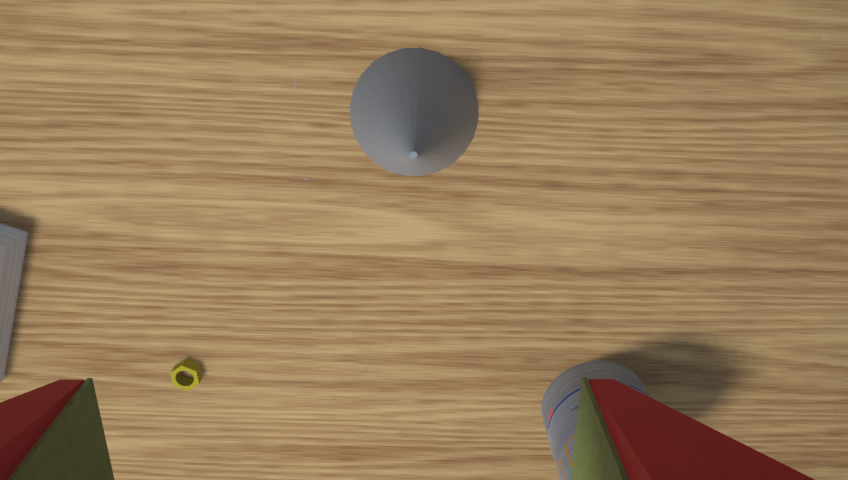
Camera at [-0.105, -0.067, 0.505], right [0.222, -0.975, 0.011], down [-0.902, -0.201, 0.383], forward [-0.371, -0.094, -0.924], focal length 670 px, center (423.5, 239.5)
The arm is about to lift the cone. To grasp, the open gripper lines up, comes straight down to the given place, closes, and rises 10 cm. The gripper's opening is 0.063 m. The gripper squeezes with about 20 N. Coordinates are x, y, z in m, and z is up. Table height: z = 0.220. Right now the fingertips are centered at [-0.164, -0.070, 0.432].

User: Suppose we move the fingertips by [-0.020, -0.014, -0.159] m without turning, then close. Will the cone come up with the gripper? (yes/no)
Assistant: no

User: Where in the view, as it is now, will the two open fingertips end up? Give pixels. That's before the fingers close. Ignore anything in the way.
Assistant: [329, 200] and [501, 200]

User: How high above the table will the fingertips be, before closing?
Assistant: 0.053 m
